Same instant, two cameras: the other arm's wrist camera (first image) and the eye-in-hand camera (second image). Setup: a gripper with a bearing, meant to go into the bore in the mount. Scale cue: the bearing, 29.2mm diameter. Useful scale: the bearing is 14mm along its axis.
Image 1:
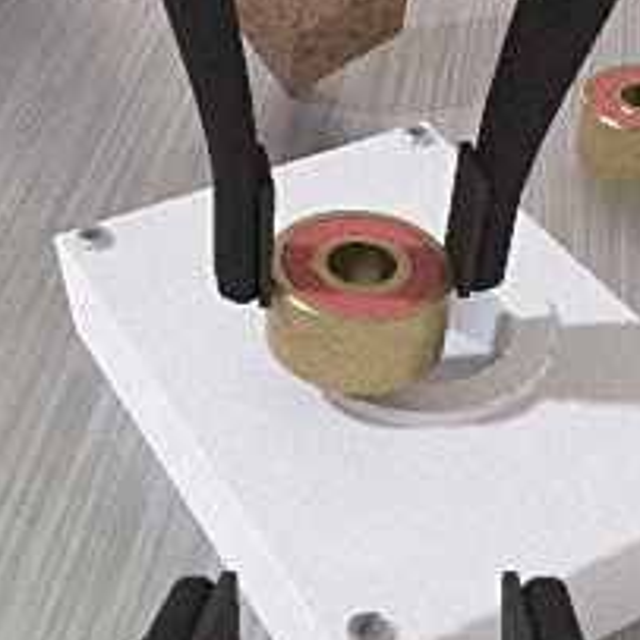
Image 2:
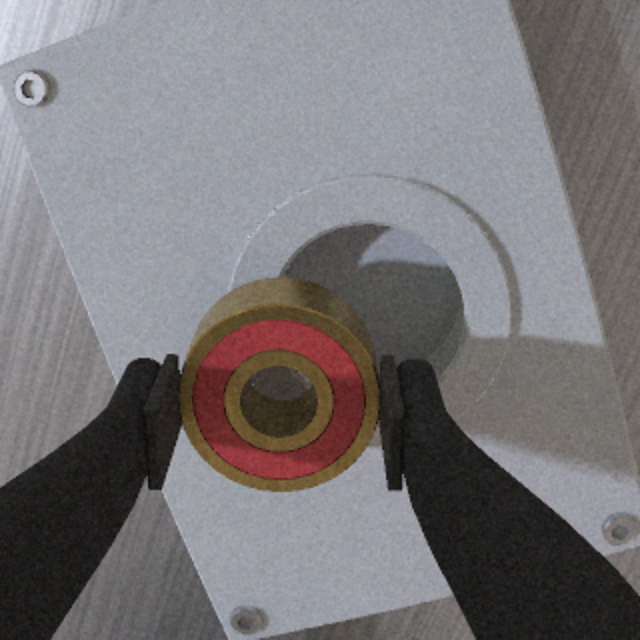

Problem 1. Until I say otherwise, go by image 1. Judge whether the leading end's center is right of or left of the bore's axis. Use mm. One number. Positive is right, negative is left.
-11.3
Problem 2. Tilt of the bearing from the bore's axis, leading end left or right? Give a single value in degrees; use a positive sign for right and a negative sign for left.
-5
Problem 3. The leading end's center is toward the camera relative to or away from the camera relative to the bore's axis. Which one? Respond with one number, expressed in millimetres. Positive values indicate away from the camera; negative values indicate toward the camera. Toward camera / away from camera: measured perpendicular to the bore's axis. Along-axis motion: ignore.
-9.3
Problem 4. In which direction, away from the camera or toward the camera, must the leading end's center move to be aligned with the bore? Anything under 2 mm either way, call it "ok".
Away
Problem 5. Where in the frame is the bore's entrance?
[423, 320]
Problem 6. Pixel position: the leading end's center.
[354, 333]
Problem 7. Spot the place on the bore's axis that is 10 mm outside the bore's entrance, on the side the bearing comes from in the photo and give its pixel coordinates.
[425, 274]
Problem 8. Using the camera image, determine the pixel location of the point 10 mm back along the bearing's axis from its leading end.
[359, 284]
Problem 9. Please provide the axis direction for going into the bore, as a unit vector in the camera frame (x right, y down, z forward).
[-0.03, 0.67, 0.74]
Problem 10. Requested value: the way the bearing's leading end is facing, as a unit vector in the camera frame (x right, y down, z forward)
[-0.11, 0.69, 0.72]
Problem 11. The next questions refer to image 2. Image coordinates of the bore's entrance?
[368, 318]
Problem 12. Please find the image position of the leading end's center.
[282, 367]
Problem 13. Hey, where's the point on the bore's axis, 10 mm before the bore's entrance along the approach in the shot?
[365, 340]
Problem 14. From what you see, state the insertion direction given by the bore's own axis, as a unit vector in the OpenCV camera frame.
[0.10, -0.28, 0.95]
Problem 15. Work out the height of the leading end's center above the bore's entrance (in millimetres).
5.2 mm
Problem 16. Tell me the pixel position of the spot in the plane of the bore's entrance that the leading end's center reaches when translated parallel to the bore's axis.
[286, 355]
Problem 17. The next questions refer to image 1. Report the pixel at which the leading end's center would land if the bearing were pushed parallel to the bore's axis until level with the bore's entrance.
[355, 357]
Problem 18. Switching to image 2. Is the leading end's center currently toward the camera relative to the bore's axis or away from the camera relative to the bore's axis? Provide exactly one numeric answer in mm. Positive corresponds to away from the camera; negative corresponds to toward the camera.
9.6
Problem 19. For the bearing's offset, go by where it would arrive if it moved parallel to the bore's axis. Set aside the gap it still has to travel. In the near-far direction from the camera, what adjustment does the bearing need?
Move it nearer the camera.
